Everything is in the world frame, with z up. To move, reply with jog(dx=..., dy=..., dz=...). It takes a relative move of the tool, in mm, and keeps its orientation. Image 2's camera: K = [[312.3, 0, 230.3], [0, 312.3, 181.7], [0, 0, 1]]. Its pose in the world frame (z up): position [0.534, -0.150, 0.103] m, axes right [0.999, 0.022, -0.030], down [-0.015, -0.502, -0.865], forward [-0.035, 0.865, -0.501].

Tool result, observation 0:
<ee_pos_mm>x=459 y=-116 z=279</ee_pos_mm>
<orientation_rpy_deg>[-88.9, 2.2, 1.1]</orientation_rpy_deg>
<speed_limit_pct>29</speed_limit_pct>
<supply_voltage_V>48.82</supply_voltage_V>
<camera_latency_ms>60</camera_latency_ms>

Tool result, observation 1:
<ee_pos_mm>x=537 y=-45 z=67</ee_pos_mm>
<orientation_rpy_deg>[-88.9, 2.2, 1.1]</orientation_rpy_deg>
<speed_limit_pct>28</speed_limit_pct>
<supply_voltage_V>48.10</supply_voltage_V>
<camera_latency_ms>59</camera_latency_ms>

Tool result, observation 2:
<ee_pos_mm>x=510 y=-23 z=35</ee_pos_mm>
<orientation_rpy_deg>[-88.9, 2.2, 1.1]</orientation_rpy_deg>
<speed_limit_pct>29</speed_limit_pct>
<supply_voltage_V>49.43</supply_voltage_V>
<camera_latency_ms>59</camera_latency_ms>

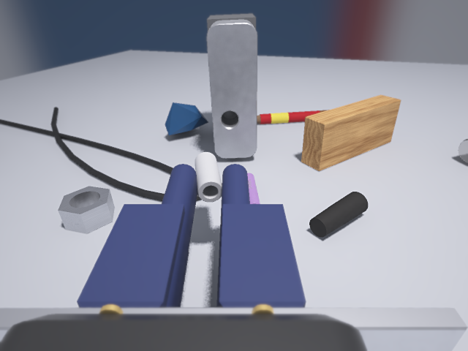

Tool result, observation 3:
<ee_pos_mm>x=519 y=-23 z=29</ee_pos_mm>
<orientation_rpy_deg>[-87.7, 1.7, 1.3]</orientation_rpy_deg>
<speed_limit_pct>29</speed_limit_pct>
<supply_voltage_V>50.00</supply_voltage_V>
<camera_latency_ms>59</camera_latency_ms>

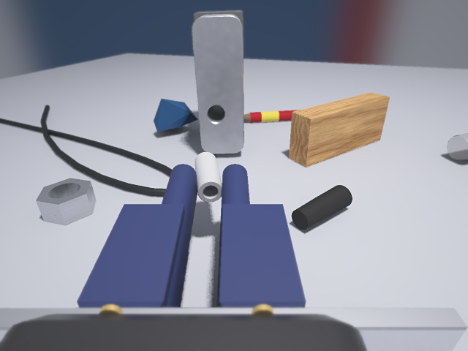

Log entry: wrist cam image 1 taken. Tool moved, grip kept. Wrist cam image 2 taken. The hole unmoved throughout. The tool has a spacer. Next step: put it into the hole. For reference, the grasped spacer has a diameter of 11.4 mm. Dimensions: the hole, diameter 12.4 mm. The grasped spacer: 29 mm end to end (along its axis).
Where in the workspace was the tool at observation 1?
x=537 y=-45 z=67
